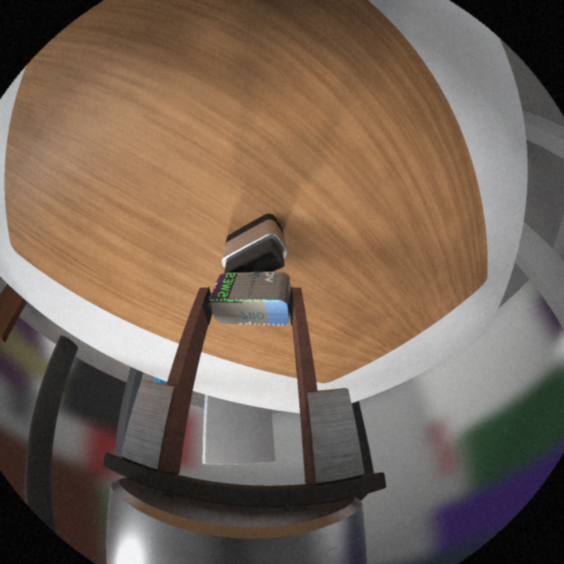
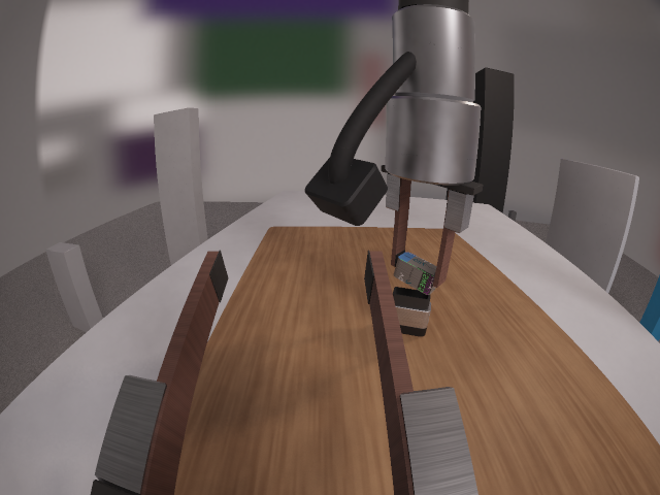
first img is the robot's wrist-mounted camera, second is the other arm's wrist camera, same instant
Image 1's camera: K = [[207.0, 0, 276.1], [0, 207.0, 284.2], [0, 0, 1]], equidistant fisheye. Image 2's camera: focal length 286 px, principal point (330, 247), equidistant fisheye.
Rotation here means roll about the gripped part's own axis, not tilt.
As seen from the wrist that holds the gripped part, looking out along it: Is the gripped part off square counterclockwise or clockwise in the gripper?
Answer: Counterclockwise

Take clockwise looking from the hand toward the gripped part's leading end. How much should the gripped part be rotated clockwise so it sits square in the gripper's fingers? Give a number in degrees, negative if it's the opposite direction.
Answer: 7.2

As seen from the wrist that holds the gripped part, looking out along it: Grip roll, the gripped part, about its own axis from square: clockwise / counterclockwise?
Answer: Counterclockwise
